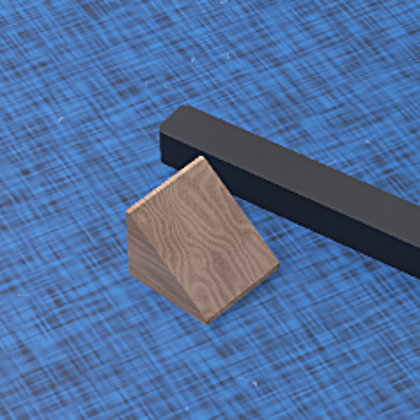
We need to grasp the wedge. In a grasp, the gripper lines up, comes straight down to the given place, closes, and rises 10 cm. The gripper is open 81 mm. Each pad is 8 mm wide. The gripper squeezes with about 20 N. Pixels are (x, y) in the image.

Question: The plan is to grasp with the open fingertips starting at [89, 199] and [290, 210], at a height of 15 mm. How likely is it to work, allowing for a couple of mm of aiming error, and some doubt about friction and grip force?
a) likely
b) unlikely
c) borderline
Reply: b
